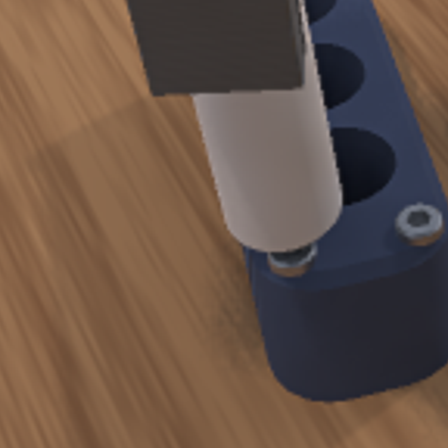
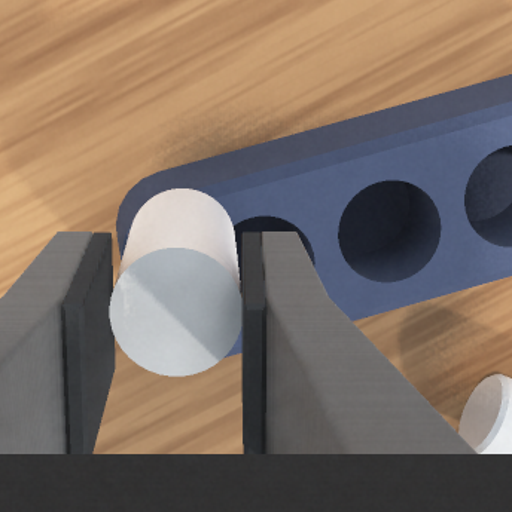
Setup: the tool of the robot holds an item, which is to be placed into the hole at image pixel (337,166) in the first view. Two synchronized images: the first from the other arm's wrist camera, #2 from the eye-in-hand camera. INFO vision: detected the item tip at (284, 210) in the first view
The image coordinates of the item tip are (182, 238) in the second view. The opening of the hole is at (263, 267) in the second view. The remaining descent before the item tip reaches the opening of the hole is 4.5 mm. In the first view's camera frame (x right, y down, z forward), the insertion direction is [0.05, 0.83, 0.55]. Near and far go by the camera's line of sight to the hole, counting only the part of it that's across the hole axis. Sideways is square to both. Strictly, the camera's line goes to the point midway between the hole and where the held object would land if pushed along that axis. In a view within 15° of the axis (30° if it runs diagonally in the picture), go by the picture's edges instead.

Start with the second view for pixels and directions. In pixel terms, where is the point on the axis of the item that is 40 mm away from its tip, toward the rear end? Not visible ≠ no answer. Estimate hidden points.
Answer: (177, 301)
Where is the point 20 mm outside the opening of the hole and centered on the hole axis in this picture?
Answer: (282, 301)
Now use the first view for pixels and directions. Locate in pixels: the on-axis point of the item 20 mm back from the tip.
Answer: (261, 111)
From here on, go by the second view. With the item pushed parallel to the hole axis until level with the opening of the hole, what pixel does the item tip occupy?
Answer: (180, 232)
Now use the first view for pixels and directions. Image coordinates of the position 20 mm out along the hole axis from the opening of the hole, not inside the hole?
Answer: (323, 60)
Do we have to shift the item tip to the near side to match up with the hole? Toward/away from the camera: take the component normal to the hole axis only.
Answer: no
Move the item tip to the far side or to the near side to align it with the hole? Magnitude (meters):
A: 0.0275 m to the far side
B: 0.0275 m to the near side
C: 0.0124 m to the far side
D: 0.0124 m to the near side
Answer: C
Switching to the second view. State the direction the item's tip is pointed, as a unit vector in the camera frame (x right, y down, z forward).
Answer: [-0.02, -0.24, 0.97]
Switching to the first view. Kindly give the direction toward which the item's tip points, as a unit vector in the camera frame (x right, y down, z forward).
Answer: [0.07, 0.77, 0.64]
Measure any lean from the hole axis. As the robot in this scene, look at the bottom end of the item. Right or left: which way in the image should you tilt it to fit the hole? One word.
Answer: left
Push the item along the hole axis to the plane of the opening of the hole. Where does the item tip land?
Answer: (288, 233)
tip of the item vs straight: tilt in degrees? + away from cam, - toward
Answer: +6°
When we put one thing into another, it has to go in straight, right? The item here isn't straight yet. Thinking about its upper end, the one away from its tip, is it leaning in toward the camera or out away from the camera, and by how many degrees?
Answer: In toward the camera, 6 degrees.
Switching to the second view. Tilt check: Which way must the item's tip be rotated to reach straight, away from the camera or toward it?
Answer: The tip must be rotated 4° toward the camera.
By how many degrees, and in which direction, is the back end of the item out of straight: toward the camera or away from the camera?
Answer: 4°, toward the camera
